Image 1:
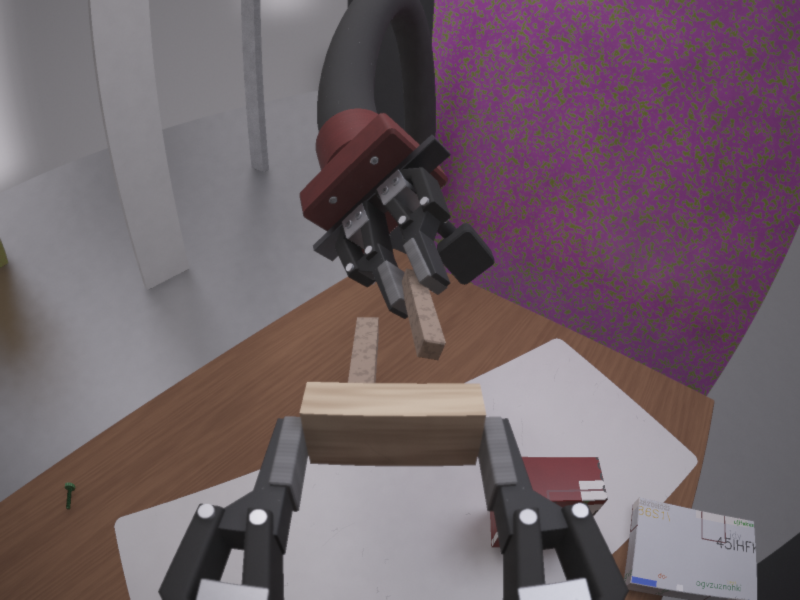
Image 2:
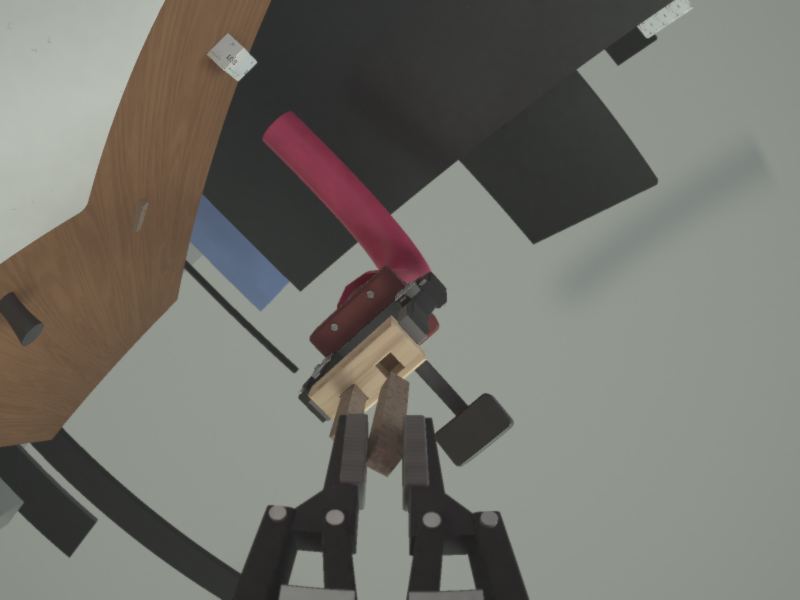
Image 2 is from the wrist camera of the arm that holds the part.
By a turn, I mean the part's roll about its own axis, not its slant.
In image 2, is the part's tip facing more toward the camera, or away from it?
Away

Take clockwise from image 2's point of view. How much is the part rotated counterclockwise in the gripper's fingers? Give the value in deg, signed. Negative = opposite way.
-29.5
